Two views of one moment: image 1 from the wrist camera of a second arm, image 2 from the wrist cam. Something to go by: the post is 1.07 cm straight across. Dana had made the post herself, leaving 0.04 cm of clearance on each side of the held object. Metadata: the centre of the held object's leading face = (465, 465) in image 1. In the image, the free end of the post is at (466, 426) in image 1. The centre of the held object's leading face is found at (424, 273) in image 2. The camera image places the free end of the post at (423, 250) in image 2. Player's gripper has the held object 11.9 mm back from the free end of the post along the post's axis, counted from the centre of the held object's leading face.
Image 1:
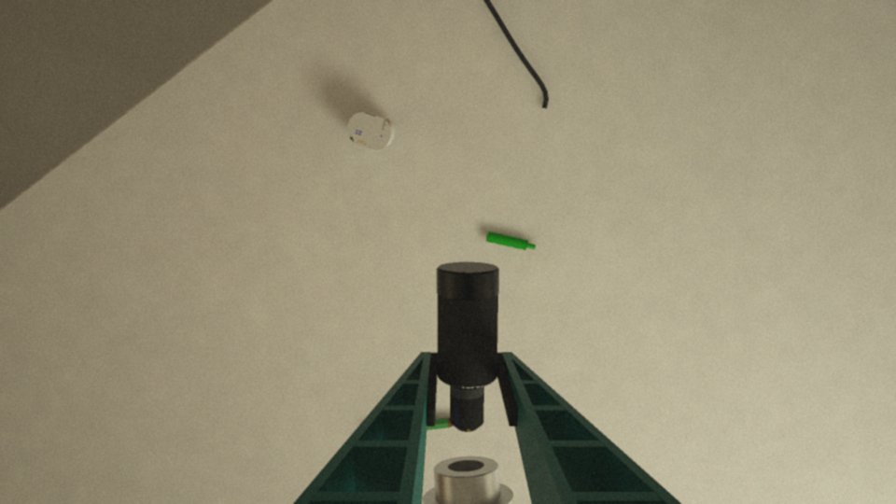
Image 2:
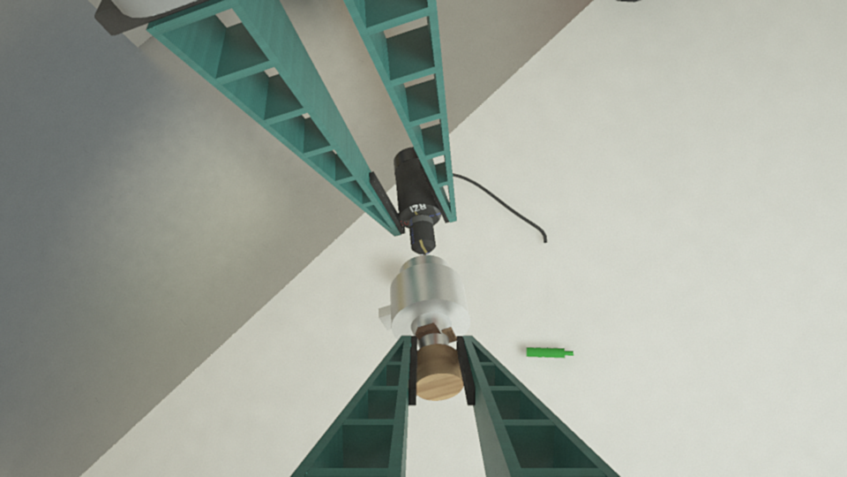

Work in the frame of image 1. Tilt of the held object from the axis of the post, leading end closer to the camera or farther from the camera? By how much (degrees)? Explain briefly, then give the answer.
Leading end at (465, 465)
10 mm back along its center line: (468, 498)
If it were straight, that would be at (465, 494)
The difference has a component of 4.8 px closer to the camera
At about 1.98 px/mm, that's 4.8 / 1.98 = 2.4 mm
Its rear end leans asin(2.4 / 10) = 14° that way, so its leading end points farther from the camera
So: 14° farther
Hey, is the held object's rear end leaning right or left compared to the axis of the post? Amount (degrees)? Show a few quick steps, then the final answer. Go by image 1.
Leading end at (465, 465)
10 mm back along its center line: (468, 498)
If it were straight, that would be at (465, 494)
The difference has a component of 2.3 px right
At about 3.17 px/mm, that's 2.3 / 3.17 = 0.7 mm
Its rear end leans asin(0.7 / 10) = 4° that way, so its leading end points left
So: 4° right
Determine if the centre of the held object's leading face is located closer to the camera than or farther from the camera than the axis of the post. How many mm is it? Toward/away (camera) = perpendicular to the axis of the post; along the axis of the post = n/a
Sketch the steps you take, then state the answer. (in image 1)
Image 1: leading end at (465, 465), post at (466, 426)
Image 2: leading end at (424, 273), post at (423, 250)
Let g be the gap along the axis, d the offset away from image 1's camera, and s the offset to the right in image 1
s ≈ -0.2 mm
In image 1 it looks 11.6 mm out along the axis: 0.89 g - 0.46 d = 11.6
In image 2 it looks 8.9 mm out along the axis: 0.84 g + 0.52 d - 0.14 s = 8.9
Solving: g = 11.9 mm, d = -2.2 mm
So: 2.2 mm closer
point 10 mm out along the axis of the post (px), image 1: (466, 456)
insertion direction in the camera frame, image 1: [0.00, -0.99, -0.15]
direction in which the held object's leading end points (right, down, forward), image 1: [-0.06, -0.99, 0.10]
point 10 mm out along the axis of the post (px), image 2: (426, 271)
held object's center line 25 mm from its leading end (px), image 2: (430, 322)
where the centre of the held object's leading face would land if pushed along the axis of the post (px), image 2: (421, 248)
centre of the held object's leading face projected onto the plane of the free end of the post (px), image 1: (466, 430)
